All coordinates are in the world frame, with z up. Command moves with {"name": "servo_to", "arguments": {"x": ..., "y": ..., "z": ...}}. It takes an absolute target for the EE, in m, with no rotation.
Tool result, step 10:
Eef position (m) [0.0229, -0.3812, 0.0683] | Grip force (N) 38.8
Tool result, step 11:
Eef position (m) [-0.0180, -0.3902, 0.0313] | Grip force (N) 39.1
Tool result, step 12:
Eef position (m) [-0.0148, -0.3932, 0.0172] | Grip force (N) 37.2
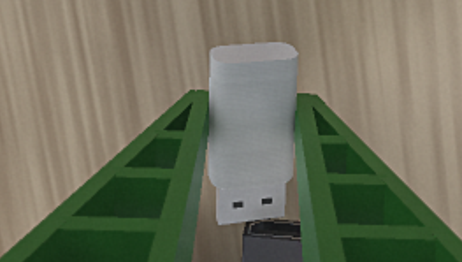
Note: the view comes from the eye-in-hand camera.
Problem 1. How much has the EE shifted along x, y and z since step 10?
[-0.0377, -0.0120, -0.0511]
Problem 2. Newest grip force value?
37.2 N
